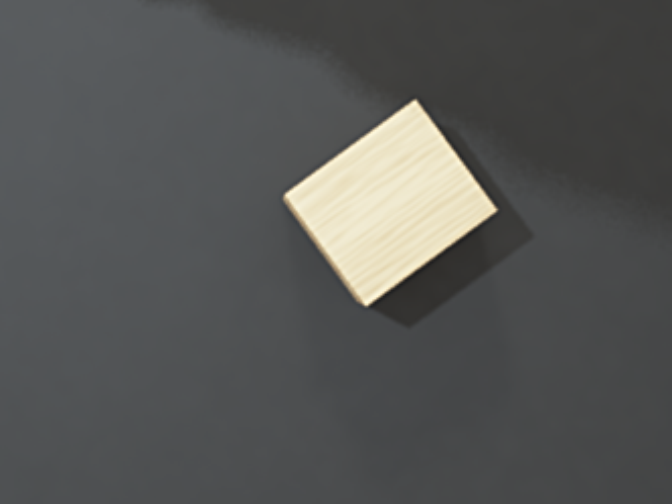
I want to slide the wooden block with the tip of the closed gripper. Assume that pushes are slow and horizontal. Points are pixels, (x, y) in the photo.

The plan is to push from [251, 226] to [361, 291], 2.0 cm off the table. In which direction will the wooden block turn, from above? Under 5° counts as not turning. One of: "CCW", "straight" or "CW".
CCW
